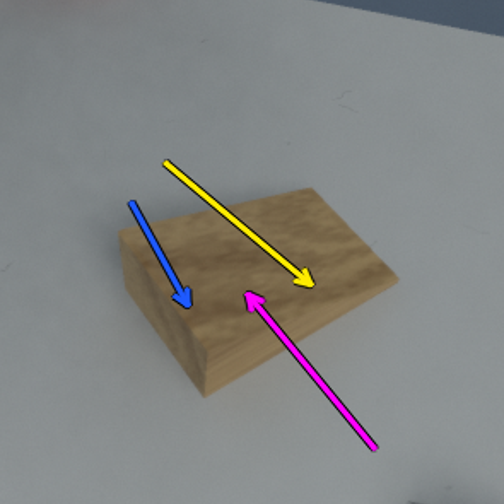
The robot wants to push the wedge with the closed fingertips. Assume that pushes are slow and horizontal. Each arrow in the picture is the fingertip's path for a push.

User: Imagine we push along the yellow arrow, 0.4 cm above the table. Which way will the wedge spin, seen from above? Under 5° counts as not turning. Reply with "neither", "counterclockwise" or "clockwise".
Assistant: clockwise
